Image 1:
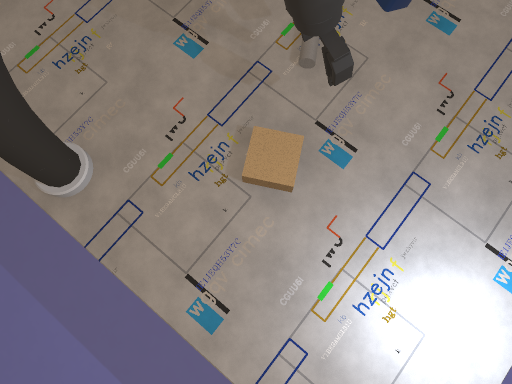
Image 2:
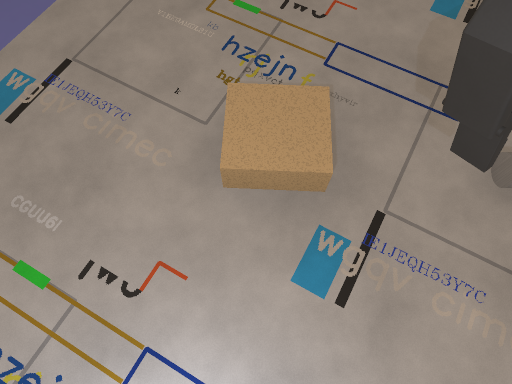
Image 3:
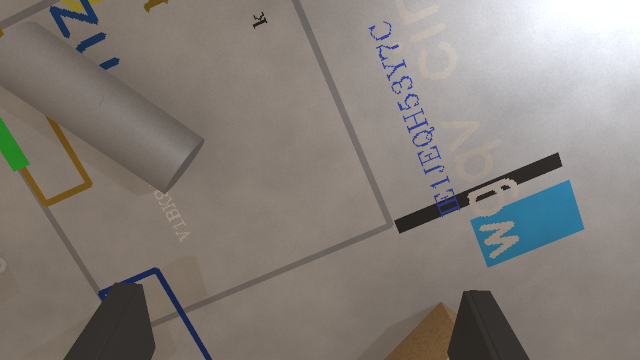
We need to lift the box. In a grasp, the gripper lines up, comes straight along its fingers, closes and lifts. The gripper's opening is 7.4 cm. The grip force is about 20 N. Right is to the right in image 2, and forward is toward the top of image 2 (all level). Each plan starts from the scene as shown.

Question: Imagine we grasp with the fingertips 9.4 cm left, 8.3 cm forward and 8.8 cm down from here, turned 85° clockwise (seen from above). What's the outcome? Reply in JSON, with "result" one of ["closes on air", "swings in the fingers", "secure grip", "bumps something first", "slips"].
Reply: {"result": "slips"}

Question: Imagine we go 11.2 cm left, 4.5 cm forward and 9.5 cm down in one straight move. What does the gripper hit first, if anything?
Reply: The box

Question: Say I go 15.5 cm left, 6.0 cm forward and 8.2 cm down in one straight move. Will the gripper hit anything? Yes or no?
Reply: Yes

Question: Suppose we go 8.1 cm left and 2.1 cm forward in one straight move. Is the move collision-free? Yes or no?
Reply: Yes
